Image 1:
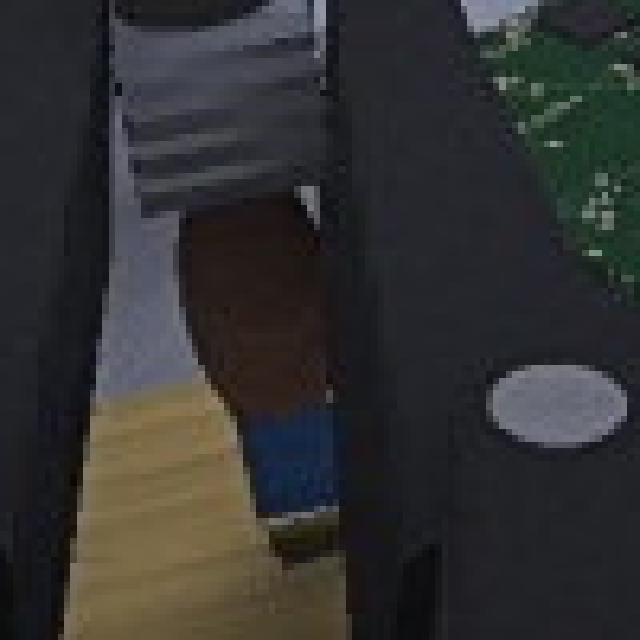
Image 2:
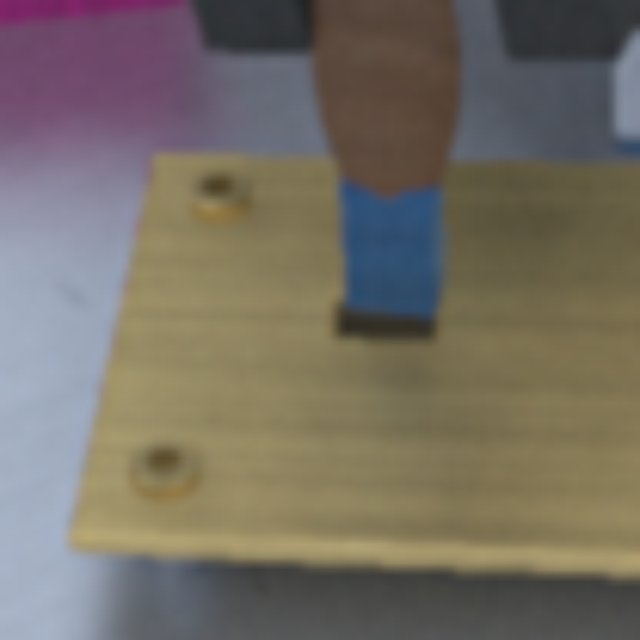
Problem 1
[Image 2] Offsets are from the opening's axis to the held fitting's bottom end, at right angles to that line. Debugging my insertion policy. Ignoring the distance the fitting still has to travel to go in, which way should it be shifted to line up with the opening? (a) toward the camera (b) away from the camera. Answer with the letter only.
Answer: b
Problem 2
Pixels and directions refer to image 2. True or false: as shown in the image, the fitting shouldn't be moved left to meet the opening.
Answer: False
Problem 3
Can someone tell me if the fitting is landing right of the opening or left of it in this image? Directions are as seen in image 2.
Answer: It's landing right of it.
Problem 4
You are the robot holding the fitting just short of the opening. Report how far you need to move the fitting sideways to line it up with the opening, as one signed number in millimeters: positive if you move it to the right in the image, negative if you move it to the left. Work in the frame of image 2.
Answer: -0.8 mm
